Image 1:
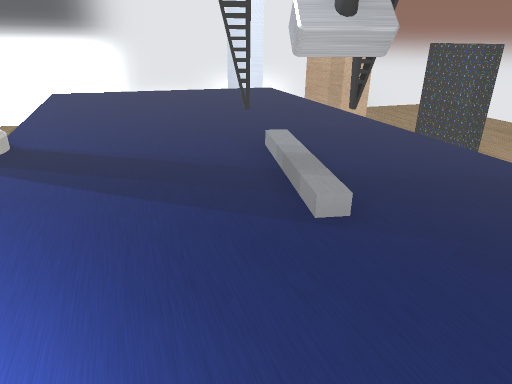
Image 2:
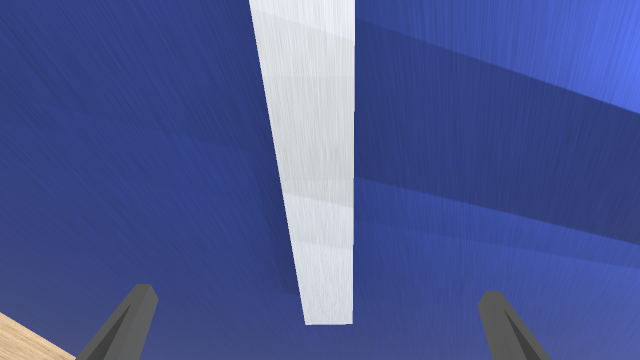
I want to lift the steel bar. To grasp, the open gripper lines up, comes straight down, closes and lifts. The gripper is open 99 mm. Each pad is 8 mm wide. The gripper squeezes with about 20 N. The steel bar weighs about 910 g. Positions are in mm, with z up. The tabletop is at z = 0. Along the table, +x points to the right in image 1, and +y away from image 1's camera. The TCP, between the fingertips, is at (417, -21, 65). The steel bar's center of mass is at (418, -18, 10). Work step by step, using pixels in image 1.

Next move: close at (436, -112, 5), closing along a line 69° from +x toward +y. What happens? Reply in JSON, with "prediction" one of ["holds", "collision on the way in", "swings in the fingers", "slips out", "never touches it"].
Open fingertips: (319, 231) and (342, 183)
Their height above the table: 5 mm
Way in: clear.
The fingers overlap it by 14 mm from their tips.
They meet a corner or a slope.
That's too steep for friction to hold.
Answer: {"prediction": "slips out"}
